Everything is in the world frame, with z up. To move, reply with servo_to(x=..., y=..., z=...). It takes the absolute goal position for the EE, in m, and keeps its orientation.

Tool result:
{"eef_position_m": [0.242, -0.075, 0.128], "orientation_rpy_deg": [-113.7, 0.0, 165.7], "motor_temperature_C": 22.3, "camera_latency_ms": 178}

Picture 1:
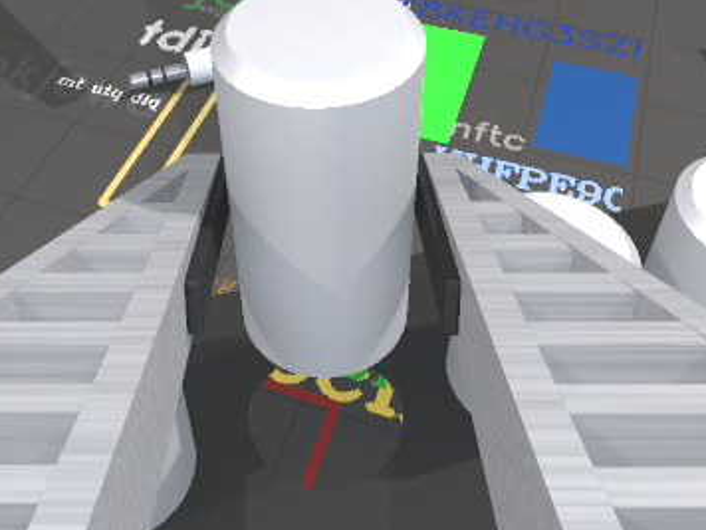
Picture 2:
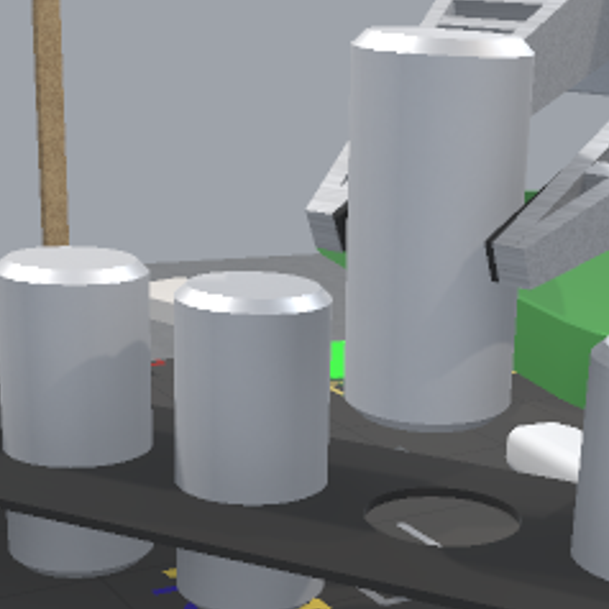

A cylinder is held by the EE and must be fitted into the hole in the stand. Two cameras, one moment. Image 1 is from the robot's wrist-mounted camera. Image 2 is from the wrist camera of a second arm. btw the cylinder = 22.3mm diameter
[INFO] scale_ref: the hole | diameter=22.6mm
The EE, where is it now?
[0.242, -0.075, 0.128]
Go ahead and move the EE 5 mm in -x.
servo_to(x=0.237, y=-0.075, z=0.128)
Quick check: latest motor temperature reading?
22.3 C
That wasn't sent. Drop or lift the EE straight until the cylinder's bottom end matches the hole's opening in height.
servo_to(x=0.242, y=-0.075, z=0.111)
